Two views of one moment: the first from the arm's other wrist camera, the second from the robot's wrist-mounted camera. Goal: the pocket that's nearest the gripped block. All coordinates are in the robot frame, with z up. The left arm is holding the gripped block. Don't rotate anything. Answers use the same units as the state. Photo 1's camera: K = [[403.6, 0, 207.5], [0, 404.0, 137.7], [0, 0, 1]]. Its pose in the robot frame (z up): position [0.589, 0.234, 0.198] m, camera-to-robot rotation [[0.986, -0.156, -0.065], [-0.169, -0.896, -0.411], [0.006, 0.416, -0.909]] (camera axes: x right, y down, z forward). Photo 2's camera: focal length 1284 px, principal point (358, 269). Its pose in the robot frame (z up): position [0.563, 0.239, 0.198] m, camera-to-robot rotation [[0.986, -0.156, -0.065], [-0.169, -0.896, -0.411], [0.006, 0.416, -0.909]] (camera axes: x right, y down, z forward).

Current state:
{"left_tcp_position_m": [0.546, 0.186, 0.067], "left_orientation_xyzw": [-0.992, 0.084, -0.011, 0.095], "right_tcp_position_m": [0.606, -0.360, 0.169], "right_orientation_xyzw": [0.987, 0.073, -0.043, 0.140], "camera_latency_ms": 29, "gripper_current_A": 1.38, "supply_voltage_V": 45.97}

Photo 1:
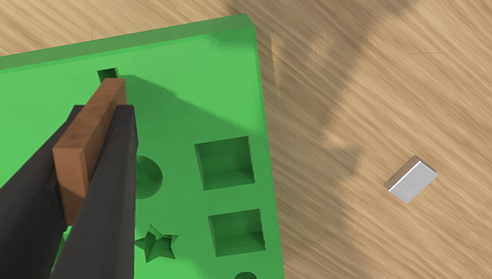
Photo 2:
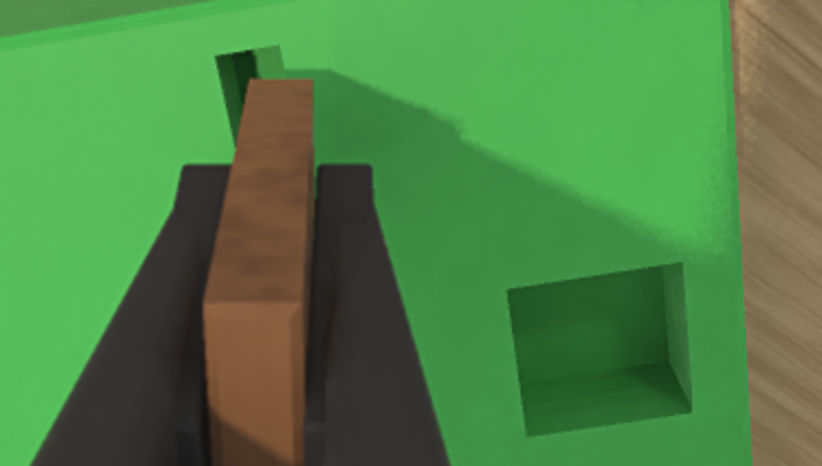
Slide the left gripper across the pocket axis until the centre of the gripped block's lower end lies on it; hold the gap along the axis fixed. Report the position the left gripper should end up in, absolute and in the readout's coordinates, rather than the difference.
[0.544, 0.188, 0.067]

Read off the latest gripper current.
1.38 A
